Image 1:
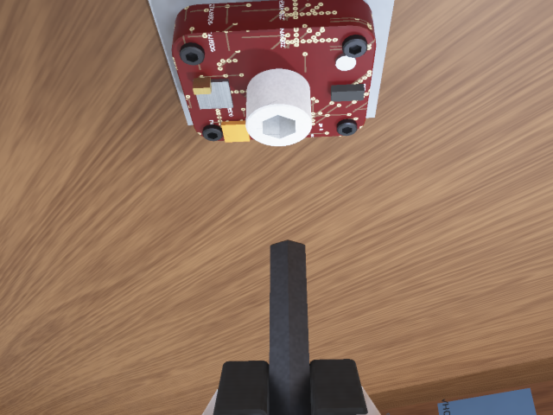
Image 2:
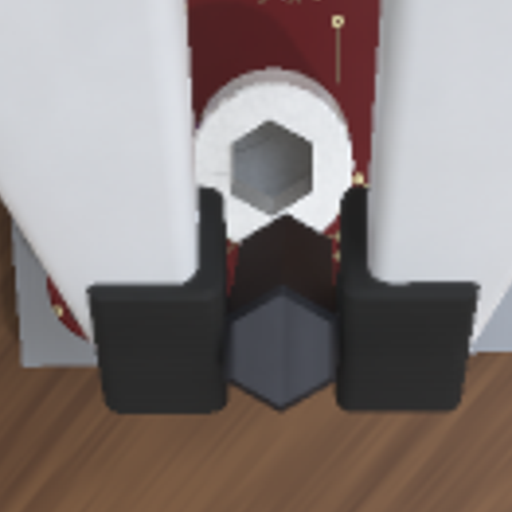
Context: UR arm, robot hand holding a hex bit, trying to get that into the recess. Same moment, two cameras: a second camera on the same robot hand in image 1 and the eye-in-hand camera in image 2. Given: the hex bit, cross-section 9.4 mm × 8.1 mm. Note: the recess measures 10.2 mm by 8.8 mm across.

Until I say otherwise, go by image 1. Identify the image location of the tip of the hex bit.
(287, 248)
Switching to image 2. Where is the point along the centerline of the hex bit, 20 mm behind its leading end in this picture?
(283, 301)
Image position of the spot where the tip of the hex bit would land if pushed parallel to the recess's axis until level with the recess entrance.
(287, 197)
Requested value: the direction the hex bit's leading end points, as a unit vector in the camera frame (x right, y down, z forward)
[0.06, -0.36, 0.93]
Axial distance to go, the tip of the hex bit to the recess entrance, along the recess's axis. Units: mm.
33.6 mm
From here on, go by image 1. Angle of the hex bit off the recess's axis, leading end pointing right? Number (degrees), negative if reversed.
0
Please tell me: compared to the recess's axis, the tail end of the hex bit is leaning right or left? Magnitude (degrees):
0°
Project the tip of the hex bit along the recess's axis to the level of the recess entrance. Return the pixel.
(285, 134)
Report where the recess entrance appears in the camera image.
(278, 127)
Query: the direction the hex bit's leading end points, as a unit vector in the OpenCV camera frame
[0.00, -0.84, 0.55]
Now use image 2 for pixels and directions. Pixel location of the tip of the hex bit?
(286, 264)
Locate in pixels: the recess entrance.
(270, 168)
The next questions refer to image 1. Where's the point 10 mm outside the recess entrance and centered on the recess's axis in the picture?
(279, 158)
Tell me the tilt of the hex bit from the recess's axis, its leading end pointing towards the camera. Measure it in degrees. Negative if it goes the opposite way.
-3
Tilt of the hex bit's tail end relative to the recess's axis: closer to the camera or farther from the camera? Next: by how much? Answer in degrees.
3° closer
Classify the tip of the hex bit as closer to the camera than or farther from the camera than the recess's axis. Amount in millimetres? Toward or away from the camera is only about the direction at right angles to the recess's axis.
3.0 mm farther
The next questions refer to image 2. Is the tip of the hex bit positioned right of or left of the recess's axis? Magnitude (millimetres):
1.8 mm right
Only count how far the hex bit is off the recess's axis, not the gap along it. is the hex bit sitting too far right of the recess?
yes
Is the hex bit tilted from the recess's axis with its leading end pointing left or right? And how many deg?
0°
